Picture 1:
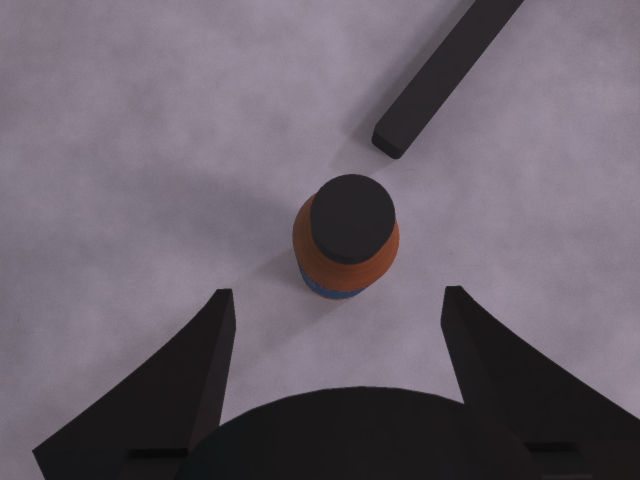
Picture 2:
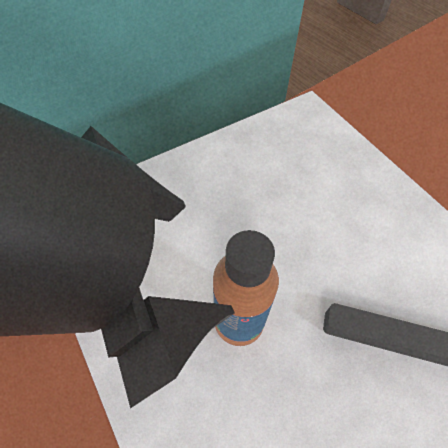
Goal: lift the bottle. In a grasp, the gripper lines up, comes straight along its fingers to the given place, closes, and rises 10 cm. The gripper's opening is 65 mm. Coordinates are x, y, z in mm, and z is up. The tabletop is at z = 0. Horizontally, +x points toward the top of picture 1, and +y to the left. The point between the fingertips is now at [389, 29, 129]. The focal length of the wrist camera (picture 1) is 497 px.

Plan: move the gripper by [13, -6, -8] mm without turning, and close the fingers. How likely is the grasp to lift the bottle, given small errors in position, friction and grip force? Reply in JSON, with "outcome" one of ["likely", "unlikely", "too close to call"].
{"outcome": "unlikely"}
